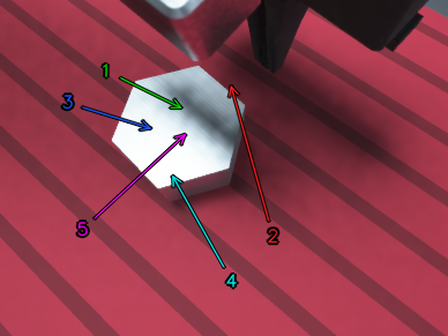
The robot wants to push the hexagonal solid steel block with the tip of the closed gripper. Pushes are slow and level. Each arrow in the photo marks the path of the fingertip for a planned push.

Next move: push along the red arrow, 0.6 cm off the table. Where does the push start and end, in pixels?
From [268, 220] to [231, 86]

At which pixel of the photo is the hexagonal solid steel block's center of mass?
[183, 134]

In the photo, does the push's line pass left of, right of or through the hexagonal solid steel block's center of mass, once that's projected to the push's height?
Right of it

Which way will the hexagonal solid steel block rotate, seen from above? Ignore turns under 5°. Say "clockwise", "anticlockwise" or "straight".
anticlockwise
